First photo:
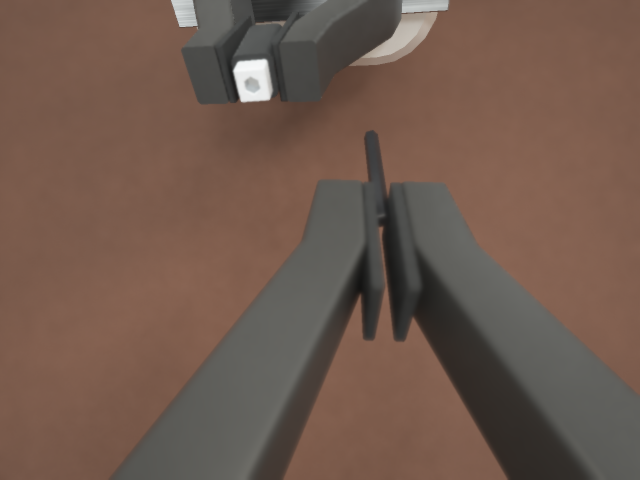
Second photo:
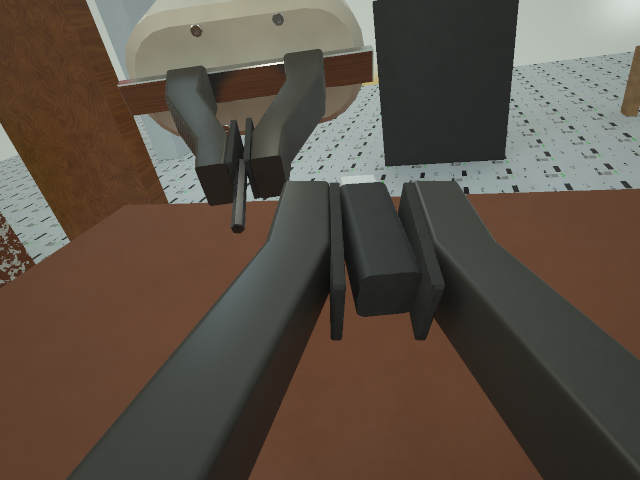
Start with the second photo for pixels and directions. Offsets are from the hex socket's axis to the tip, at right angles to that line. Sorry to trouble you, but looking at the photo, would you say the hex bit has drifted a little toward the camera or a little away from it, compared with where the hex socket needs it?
away

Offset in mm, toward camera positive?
-12.1 mm

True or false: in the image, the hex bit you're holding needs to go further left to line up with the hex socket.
False

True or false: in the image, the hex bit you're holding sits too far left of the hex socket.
True
